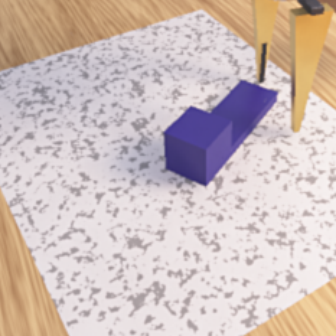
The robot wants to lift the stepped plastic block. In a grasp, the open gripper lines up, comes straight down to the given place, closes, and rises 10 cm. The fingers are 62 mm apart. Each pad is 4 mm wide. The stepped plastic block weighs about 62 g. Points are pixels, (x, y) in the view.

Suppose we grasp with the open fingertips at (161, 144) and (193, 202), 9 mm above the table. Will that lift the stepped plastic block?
No
